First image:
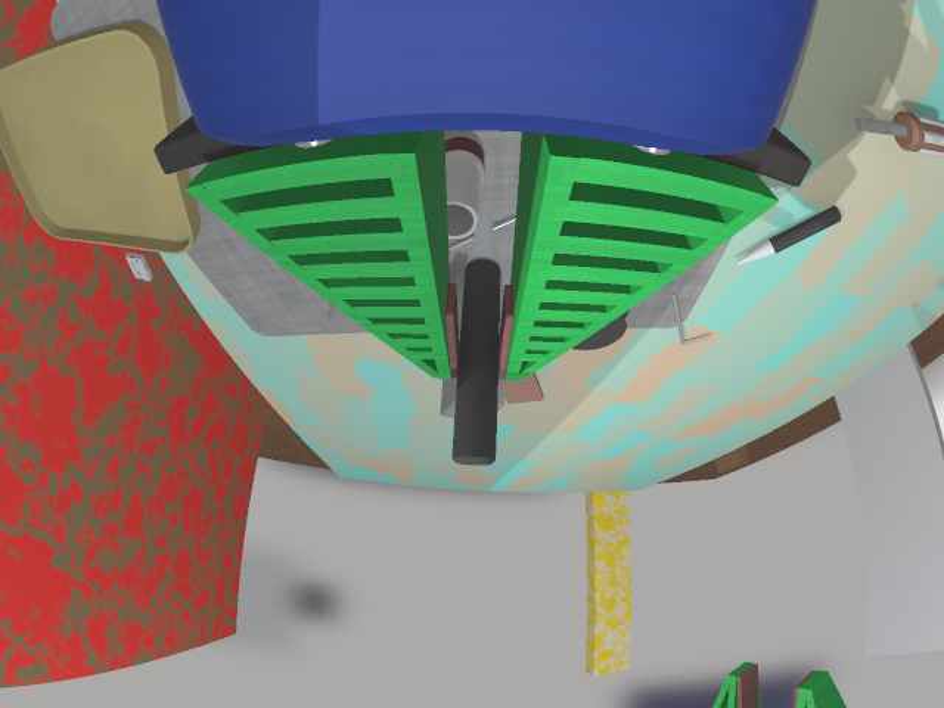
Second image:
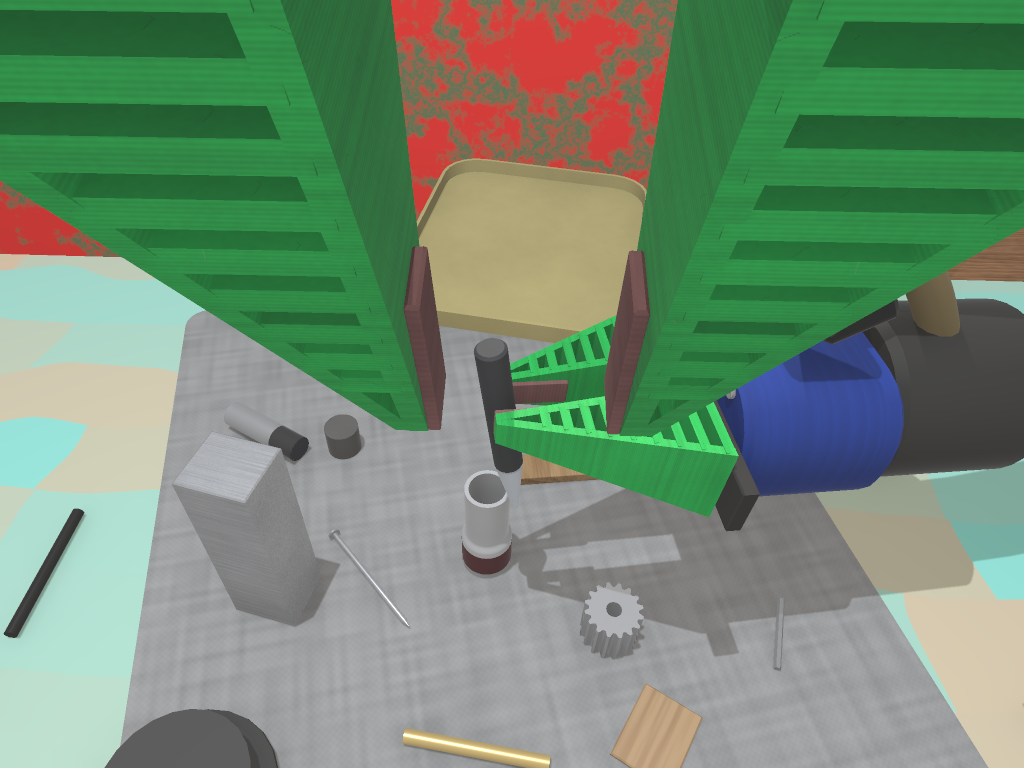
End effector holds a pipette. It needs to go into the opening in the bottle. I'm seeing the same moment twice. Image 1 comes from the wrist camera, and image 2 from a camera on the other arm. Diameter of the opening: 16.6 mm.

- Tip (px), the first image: (485,204)
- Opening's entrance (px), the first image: (453,220)
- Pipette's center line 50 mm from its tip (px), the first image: (480,320)
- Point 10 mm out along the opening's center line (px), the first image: (451,236)
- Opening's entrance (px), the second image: (487,488)
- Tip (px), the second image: (515,506)
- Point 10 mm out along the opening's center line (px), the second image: (487,474)
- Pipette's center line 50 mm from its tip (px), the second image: (503,429)
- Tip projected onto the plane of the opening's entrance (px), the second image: (515,510)
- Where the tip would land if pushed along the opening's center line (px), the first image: (485,199)

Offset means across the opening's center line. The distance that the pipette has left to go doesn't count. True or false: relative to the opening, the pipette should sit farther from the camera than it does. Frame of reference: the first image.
True

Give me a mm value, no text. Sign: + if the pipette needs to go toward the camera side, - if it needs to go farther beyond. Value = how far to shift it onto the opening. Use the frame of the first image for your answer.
-11

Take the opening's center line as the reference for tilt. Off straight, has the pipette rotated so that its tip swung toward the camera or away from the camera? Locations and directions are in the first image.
Toward the camera

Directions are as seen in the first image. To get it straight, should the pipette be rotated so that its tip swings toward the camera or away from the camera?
Away from the camera

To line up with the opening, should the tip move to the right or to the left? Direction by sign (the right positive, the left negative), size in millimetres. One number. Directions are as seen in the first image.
-12

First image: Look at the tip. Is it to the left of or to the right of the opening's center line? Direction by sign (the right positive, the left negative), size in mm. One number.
12

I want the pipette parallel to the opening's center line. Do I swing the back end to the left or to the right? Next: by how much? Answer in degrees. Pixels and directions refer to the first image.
Right, 0.5 degrees

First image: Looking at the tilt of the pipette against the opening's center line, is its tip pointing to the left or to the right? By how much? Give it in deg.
Right, 0.5 degrees

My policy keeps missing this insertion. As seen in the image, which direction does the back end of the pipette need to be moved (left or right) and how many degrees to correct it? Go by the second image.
Right, 7.2 degrees

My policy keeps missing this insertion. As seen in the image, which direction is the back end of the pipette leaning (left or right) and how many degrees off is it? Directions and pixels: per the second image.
Left, 7.2 degrees
